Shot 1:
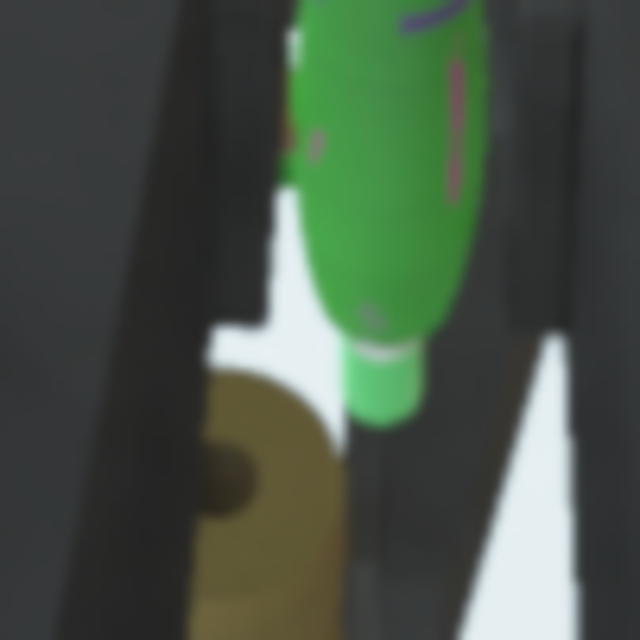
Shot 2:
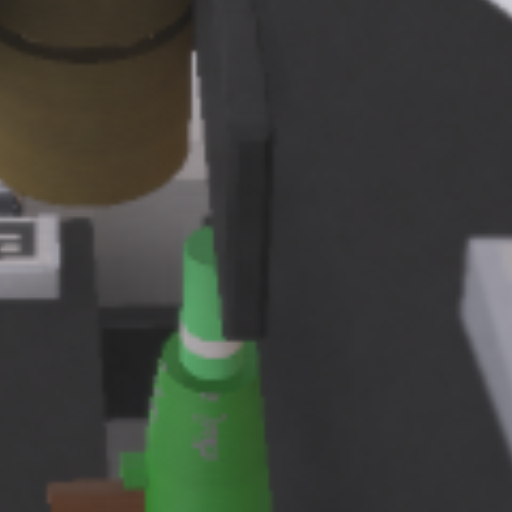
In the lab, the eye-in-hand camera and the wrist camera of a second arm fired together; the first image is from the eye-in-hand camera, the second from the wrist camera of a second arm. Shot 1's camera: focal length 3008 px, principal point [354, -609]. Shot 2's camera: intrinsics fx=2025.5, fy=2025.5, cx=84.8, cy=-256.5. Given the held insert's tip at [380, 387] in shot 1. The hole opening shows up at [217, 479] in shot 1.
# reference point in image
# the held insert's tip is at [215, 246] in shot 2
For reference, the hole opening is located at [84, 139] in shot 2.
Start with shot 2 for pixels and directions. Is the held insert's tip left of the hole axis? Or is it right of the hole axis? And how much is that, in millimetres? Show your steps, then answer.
Tip at [215, 246], hole at [84, 139]
Gap along the axis ≈ 8.8 mm
Pushed straight in, it lands at [219, 145]
Its miss has a component of 134.5 px right
Scale that way ≈ 14.5 px/mm
Offset = 134.5 / 14.5 = 9.3 mm
Answer: 9.3 mm right

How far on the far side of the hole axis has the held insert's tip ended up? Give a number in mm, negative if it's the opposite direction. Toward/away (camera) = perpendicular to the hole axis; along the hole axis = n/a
-0.2
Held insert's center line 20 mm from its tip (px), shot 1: [386, 184]
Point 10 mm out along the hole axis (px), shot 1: [212, 385]
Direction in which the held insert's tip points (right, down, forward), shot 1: [-0.01, 0.74, 0.67]
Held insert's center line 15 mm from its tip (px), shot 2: [210, 403]
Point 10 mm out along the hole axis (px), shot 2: [84, 254]
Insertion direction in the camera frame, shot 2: [0.00, -0.90, -0.44]
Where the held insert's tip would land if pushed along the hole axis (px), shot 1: [378, 469]
